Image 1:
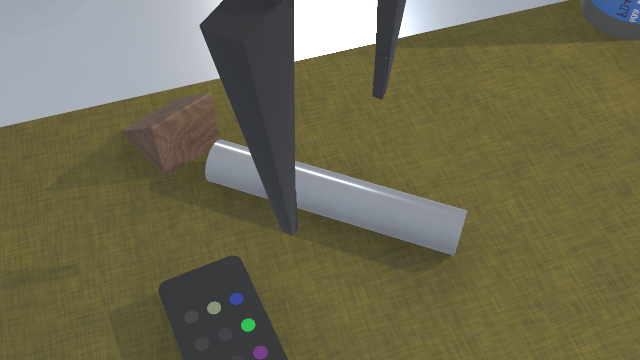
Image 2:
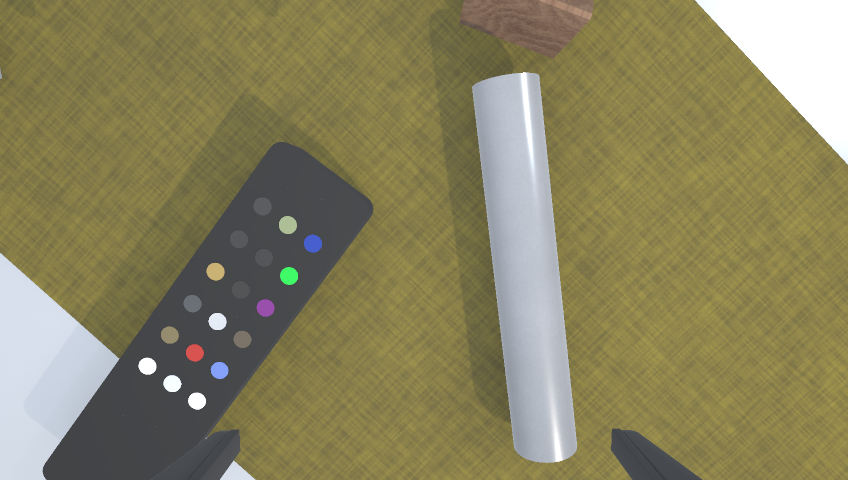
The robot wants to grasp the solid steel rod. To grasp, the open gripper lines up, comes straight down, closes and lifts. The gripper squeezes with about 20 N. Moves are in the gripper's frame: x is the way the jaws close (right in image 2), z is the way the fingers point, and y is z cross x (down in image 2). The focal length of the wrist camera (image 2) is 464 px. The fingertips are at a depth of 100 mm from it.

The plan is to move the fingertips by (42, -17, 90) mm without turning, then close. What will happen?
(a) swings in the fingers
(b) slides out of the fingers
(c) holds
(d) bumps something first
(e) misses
c

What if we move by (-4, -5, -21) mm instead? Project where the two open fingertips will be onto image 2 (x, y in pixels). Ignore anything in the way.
(166, 478) and (639, 477)

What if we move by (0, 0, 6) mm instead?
(251, 425) and (599, 424)

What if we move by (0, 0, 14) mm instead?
(262, 410) and (588, 409)

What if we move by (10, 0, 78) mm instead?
(346, 332) and (554, 332)

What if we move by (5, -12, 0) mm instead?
(262, 386) and (636, 385)

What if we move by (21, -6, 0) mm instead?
(335, 413) and (708, 412)
